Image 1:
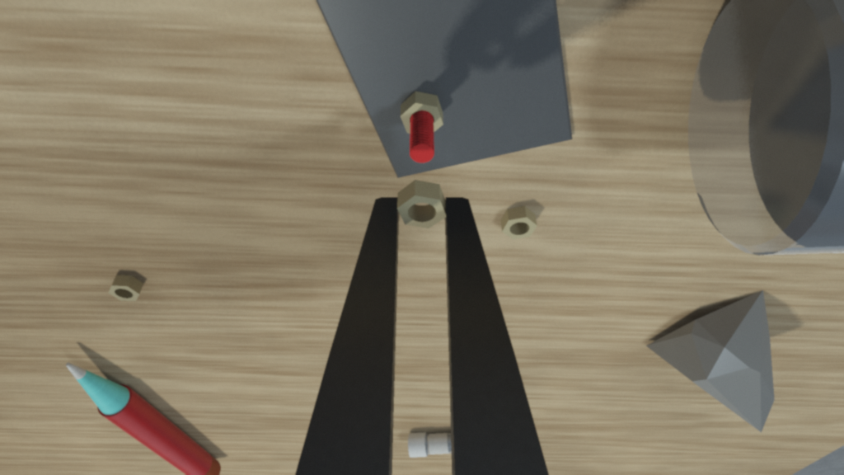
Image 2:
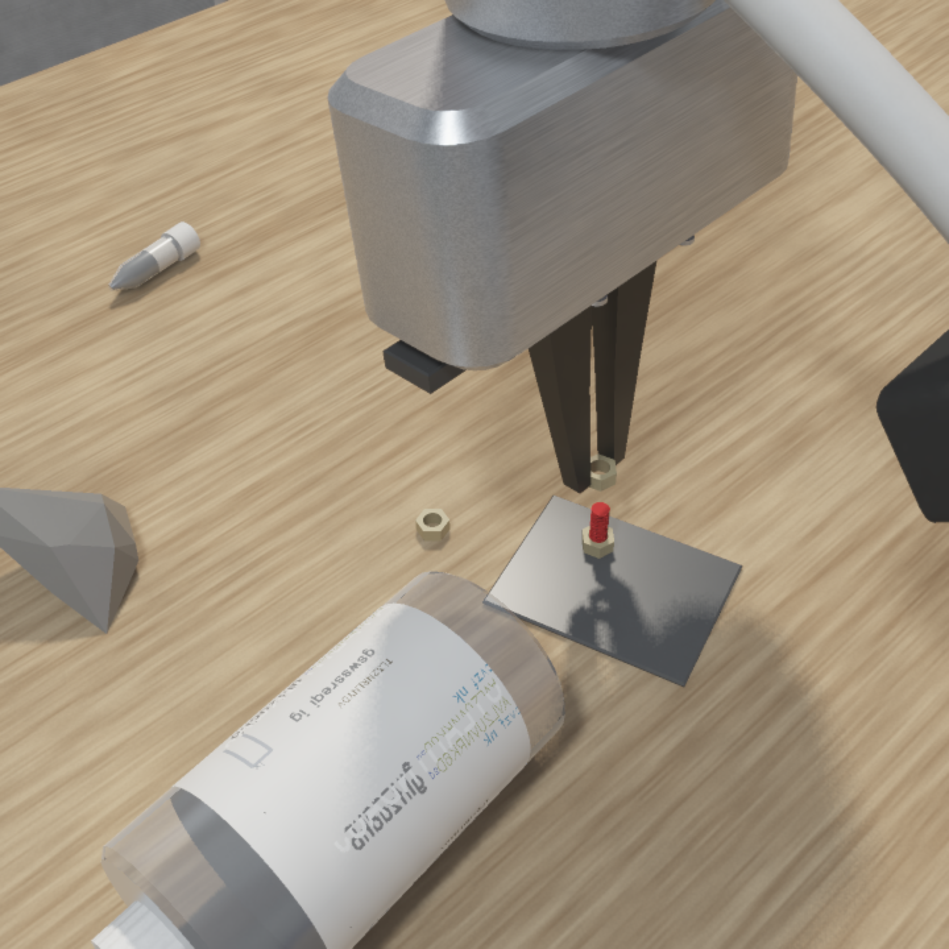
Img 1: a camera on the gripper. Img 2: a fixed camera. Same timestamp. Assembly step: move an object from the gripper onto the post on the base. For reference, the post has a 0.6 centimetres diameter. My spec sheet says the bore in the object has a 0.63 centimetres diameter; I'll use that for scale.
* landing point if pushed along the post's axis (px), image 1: (422, 159)
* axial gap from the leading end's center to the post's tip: 12 mm
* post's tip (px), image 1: (421, 154)
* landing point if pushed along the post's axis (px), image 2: (596, 505)
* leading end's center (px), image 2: (598, 478)
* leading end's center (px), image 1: (422, 195)
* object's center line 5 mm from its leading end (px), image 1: (422, 212)
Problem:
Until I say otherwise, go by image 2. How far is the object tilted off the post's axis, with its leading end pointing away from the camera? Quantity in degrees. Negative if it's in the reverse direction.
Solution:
0.0
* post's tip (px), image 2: (600, 508)
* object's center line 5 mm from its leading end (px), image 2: (599, 467)
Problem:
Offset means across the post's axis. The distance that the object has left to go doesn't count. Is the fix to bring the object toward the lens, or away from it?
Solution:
Toward the lens, 1 mm.
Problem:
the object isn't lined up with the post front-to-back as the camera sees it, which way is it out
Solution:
back, away from the camera
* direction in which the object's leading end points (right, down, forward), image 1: [0.00, -0.77, 0.64]
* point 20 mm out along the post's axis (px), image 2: (604, 463)
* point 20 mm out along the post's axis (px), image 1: (421, 216)
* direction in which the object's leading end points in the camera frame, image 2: [0.02, 0.69, 0.72]
